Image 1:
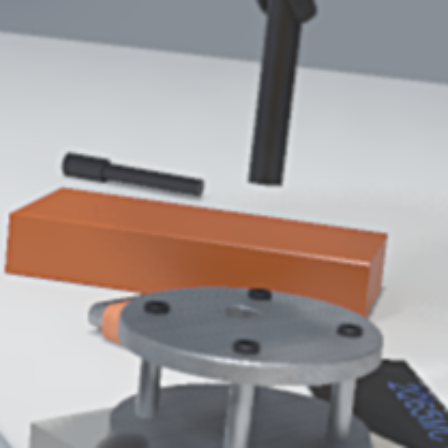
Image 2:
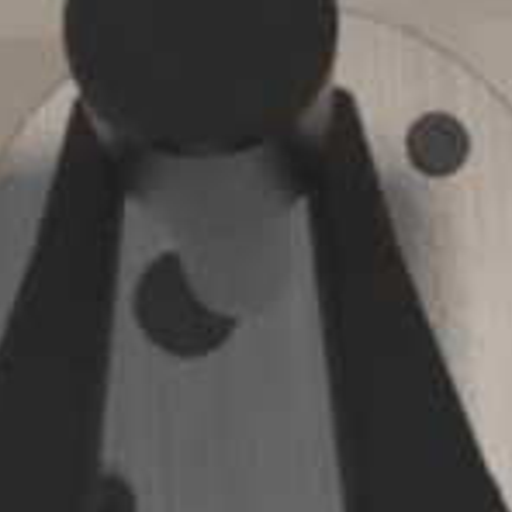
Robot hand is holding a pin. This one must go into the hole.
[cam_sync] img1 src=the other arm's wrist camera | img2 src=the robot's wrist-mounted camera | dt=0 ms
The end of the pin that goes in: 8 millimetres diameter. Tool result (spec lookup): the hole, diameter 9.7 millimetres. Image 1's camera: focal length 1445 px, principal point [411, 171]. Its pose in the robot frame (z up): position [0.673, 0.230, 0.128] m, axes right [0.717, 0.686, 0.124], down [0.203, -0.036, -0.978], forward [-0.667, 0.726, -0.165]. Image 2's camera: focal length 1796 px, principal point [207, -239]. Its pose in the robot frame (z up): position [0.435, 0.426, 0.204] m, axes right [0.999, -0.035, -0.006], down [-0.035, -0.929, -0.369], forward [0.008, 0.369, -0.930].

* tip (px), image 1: [264, 183]
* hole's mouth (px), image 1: [238, 312]
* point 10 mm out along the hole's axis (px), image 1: [243, 269]
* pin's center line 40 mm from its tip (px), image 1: [286, 3]
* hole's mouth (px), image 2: [187, 298]
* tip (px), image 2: [238, 261]
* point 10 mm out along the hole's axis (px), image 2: [185, 288]
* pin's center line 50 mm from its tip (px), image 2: [213, 101]
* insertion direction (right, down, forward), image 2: [0.01, 0.37, 0.93]
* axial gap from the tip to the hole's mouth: 31 mm
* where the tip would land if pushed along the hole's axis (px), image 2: [235, 299]
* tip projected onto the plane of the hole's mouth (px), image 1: [250, 317]
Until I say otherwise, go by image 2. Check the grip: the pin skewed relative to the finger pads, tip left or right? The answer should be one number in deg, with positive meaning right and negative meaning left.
+2
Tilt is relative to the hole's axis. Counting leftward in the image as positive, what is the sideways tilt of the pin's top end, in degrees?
2°
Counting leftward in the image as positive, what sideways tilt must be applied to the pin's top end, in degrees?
-2°
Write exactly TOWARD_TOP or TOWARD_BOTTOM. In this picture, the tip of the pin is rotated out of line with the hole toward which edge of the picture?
TOWARD_BOTTOM
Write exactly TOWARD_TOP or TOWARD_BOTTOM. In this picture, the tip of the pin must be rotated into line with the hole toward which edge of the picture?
TOWARD_TOP
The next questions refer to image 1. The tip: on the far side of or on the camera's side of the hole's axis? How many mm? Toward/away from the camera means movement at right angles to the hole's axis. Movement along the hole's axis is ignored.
camera's side, 3 mm
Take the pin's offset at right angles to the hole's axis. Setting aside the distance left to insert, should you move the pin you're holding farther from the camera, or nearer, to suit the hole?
Farther
